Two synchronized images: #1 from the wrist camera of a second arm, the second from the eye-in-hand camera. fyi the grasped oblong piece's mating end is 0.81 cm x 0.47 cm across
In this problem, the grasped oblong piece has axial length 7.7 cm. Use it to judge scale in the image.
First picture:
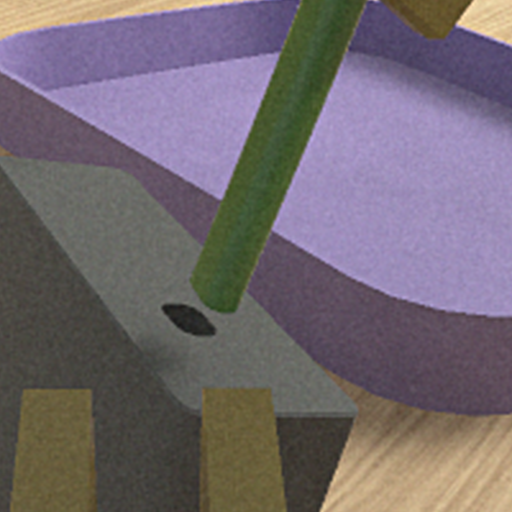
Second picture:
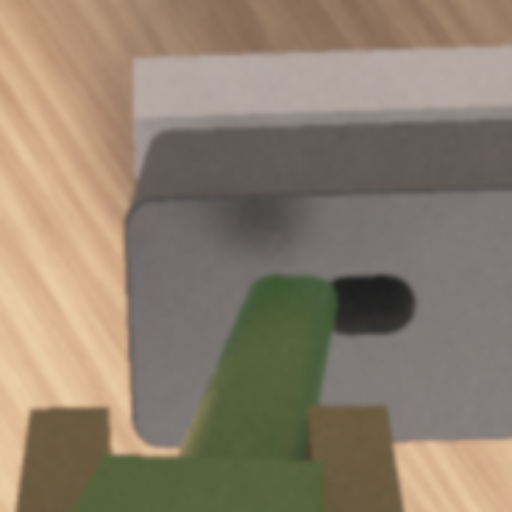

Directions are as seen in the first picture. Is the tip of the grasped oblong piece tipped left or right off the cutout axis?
left

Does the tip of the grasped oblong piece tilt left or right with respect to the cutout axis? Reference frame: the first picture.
left

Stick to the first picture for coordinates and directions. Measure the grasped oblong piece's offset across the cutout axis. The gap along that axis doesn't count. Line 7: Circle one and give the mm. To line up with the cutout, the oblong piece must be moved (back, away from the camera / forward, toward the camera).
Back, away from the camera, 8 mm

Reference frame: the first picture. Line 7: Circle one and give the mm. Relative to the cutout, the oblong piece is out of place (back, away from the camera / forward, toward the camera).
Forward, toward the camera, 8 mm

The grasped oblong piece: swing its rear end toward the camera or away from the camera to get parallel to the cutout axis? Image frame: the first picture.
away

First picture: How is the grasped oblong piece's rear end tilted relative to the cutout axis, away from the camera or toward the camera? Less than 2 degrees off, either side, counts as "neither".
toward

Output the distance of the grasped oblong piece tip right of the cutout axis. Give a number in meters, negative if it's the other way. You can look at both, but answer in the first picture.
0.002
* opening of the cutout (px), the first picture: (189, 319)
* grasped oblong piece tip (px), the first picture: (213, 294)
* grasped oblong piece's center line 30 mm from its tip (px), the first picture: (306, 67)
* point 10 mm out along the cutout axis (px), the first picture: (210, 247)
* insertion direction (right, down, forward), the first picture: [-0.25, 0.91, 0.35]
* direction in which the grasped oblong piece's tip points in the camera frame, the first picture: [-0.31, 0.84, 0.45]
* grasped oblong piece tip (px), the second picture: (291, 300)
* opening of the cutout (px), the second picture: (367, 305)
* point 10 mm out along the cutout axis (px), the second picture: (380, 331)
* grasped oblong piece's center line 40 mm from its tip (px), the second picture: (243, 462)
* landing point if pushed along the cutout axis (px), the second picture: (286, 283)
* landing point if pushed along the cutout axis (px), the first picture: (197, 347)

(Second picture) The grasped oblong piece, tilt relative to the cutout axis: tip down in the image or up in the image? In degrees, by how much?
up, 1 degree

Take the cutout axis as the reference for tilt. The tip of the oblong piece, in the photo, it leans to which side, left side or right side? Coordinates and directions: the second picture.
right

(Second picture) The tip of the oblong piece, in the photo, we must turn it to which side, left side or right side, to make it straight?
left
